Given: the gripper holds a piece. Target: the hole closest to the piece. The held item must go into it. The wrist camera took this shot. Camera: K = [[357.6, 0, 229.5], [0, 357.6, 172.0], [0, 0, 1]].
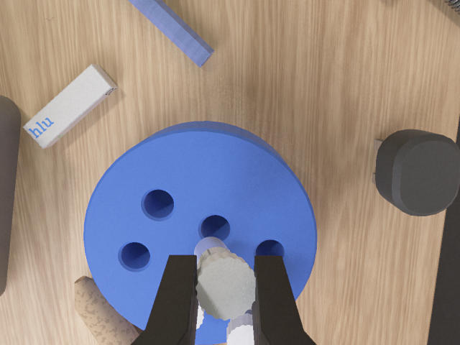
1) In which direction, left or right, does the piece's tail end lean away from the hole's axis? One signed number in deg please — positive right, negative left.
6
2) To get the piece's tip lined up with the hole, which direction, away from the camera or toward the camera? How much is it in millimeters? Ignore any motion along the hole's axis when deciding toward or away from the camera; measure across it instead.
0.2 mm toward
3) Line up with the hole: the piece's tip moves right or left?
right
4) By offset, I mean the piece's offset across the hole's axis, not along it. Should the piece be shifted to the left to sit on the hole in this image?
No
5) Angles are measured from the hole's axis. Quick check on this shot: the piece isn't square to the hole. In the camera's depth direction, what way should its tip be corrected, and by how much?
Toward the camera, 16°
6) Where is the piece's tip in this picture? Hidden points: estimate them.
(210, 252)
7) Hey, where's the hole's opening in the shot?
(215, 229)
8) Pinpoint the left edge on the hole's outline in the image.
(200, 228)
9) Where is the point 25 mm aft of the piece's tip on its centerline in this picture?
(216, 264)
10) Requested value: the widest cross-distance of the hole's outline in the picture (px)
30
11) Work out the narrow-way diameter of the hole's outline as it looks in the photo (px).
28
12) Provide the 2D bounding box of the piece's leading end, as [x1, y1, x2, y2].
[195, 238, 225, 267]
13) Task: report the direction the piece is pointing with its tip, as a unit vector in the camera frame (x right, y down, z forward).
[-0.14, 0.03, 0.99]
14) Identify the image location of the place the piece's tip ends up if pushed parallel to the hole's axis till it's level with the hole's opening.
(212, 230)
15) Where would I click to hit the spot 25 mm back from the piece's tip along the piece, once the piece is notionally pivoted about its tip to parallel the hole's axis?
(207, 281)
